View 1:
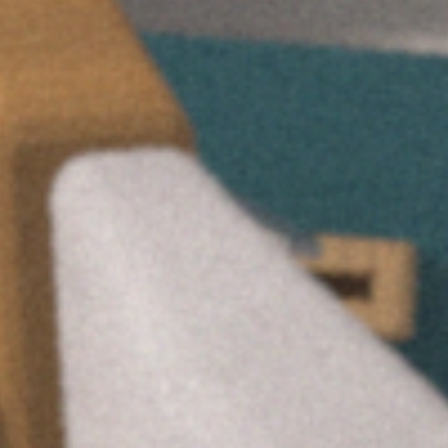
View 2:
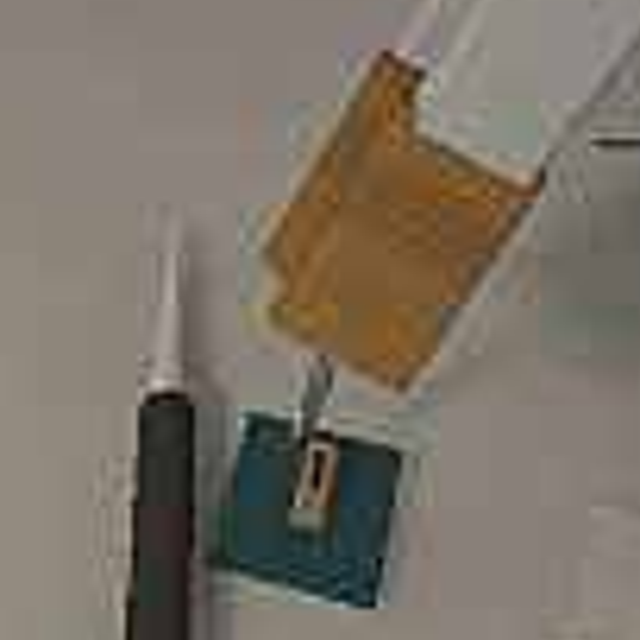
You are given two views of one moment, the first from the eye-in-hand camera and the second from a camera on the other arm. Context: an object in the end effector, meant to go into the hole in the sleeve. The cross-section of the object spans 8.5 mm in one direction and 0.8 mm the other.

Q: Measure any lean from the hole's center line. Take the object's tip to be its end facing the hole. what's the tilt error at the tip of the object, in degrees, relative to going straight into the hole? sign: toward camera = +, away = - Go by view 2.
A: -21.4°

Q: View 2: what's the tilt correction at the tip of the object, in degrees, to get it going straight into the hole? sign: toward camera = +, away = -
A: +21.4°

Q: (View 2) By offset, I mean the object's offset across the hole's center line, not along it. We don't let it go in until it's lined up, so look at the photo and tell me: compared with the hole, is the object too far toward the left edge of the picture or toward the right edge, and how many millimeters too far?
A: Toward the left edge, 3.4 mm

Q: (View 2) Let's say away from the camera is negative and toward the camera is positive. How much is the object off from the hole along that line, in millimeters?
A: +1.1 mm

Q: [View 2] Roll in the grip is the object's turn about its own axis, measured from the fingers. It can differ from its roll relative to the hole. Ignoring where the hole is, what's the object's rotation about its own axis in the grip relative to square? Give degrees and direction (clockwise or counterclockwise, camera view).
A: 33.1° clockwise

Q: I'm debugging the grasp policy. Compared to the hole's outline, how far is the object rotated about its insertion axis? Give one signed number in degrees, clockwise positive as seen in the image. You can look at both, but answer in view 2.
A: 22.3°

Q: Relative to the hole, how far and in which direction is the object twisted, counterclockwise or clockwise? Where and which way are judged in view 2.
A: It's twisted 22.3° clockwise.

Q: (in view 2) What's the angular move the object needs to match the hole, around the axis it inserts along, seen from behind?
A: 22.3 degrees counterclockwise
